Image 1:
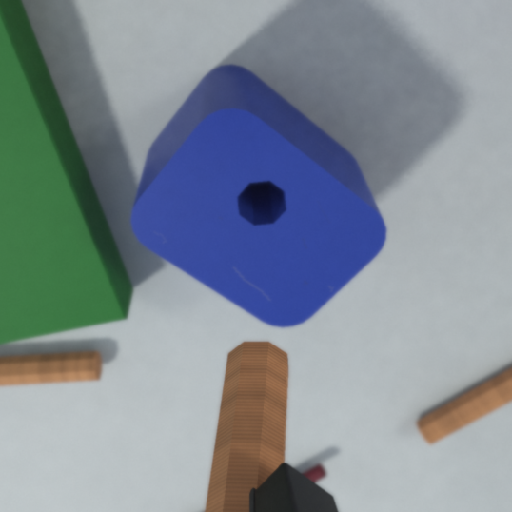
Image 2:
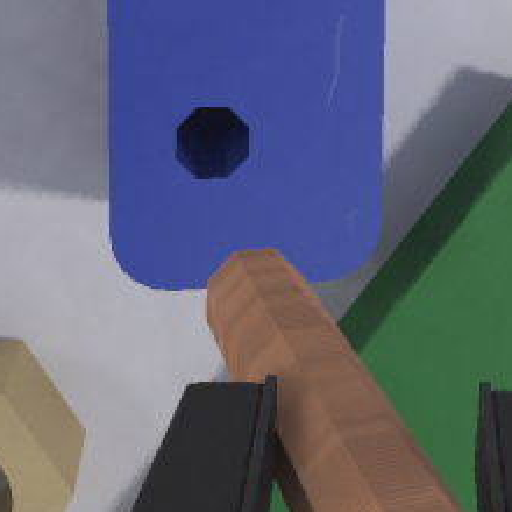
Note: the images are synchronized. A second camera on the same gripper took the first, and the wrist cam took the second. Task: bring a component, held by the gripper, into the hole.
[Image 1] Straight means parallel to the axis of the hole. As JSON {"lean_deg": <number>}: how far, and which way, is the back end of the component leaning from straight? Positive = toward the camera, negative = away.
{"lean_deg": -7}
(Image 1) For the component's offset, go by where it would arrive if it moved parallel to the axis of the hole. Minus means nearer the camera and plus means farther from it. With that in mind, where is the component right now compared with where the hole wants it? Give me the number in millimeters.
+1.6 mm
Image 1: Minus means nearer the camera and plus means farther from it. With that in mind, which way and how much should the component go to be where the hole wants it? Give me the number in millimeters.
-1.6 mm
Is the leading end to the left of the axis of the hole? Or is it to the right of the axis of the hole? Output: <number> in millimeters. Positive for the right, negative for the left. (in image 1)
-3.5
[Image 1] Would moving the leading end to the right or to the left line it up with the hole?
Right
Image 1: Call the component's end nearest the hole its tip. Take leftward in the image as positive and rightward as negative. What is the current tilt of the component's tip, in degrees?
-7°
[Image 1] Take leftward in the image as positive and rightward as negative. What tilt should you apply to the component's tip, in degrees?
7°
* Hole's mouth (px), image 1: (261, 203)
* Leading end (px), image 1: (258, 360)
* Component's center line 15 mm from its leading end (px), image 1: (251, 436)
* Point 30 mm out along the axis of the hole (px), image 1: (269, 272)
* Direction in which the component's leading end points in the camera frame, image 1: [0.09, -0.64, 0.76]
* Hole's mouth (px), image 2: (212, 142)
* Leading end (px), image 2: (252, 293)
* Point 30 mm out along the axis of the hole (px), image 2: (215, 207)
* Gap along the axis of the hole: 53.8 mm
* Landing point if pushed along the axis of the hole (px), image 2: (235, 150)
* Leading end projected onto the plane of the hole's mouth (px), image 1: (248, 210)
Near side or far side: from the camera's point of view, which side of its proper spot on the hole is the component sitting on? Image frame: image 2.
Far side
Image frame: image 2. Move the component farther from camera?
No
